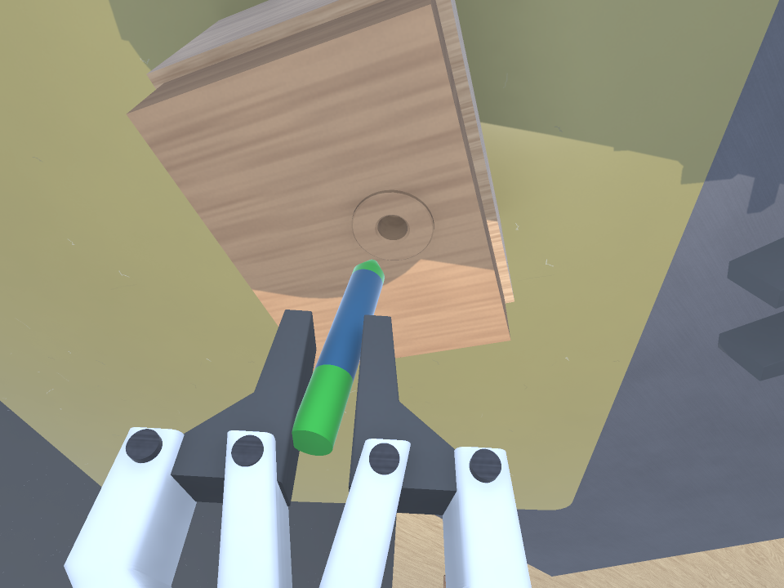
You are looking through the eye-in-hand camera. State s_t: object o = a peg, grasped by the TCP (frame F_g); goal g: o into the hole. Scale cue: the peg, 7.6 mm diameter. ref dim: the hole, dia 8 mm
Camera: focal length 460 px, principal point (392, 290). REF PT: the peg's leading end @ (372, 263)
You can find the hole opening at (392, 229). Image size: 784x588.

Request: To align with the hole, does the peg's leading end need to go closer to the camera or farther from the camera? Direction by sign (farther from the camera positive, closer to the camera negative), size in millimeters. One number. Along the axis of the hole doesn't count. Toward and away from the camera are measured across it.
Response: -0.5

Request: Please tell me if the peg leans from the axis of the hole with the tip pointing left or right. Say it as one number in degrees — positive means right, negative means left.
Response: 7

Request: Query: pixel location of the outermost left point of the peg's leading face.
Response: (367, 262)

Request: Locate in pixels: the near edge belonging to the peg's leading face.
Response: (373, 259)

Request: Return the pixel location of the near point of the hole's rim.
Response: (394, 216)

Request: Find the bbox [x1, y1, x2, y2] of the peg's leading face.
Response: [367, 259, 378, 267]

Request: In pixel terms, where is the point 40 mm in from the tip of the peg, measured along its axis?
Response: (324, 401)

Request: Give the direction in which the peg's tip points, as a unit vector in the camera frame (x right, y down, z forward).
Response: [0.18, -0.65, 0.73]

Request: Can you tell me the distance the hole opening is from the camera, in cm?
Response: 12.2 cm

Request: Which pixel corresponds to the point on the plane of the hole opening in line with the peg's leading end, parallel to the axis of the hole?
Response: (378, 228)

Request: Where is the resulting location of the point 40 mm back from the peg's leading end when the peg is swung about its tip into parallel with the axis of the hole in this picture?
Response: (350, 408)

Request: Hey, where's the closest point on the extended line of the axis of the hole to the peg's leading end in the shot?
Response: (388, 264)
